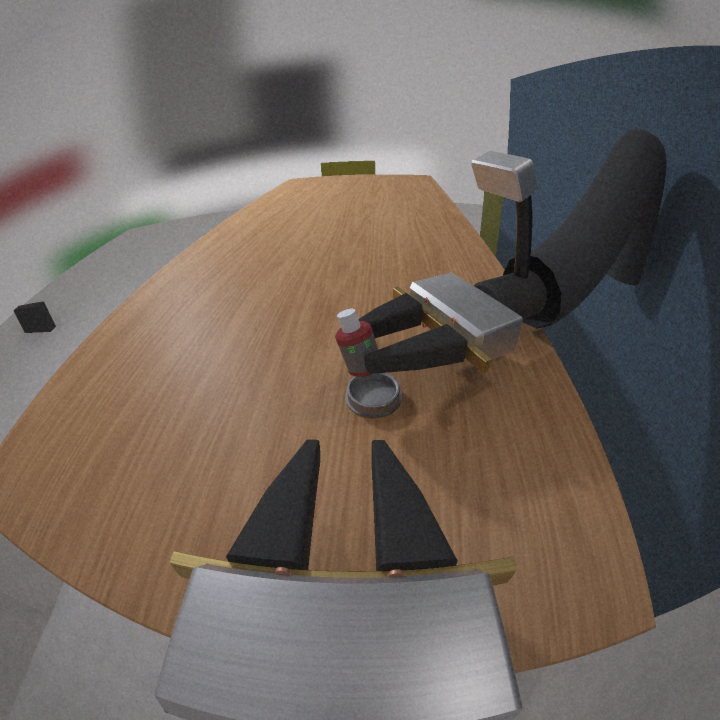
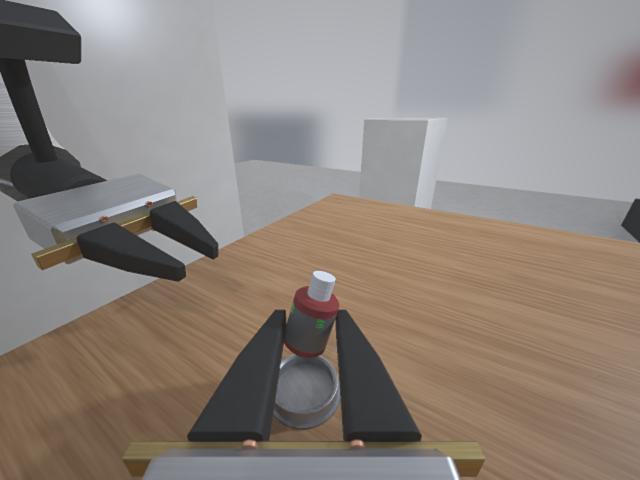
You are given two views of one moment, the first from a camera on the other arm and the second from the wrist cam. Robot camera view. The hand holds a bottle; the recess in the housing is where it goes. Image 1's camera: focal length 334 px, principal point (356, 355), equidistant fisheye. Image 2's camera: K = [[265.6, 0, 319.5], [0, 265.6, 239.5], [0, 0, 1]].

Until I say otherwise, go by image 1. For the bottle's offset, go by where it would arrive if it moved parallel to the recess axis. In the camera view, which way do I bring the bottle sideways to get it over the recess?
To the right
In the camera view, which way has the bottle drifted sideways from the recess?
To the left
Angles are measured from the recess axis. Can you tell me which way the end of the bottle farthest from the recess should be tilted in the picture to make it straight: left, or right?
Right
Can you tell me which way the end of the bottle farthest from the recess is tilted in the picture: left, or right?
Left
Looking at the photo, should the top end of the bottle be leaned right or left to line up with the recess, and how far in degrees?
Right, 16°
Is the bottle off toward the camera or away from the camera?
toward the camera
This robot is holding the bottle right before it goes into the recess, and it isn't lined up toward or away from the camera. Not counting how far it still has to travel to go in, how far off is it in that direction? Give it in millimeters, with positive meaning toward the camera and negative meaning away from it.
+2.8 mm
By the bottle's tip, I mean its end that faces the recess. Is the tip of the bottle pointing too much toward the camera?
Yes
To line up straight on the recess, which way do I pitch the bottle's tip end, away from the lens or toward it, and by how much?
Away from the lens, 10°
